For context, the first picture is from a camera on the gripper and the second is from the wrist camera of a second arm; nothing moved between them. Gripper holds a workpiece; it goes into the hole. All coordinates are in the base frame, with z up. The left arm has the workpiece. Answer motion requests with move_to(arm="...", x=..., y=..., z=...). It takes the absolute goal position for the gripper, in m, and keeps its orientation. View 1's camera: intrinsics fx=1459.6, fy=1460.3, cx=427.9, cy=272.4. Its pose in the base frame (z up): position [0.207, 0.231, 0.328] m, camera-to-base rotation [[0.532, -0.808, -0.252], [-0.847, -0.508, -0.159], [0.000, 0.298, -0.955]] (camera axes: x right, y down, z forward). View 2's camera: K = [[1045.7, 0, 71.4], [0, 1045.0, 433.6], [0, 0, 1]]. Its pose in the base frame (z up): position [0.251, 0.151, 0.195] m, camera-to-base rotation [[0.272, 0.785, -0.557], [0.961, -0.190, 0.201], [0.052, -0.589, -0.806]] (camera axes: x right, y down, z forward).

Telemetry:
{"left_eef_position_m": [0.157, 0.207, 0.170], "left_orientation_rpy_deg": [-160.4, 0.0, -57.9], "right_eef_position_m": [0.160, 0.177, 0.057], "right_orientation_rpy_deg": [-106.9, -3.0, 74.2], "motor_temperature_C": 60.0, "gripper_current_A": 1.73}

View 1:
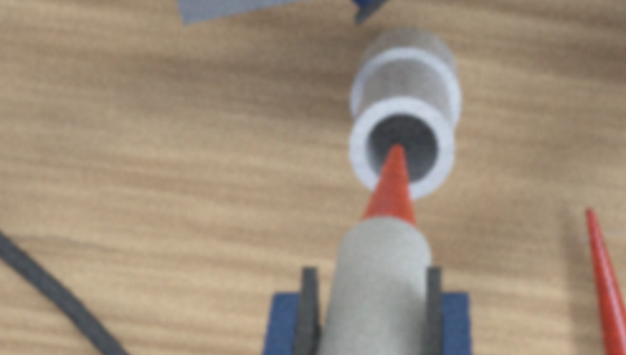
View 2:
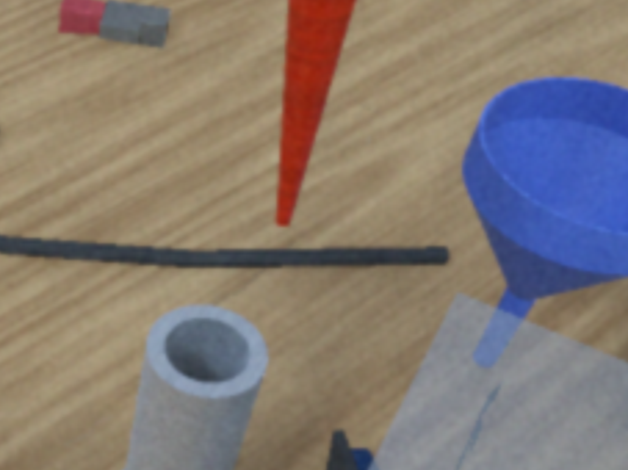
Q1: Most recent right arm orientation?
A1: [-106.9, -3.0, 74.2]
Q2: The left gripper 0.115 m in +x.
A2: move_to(arm="left", x=0.272, y=0.207, z=0.170)
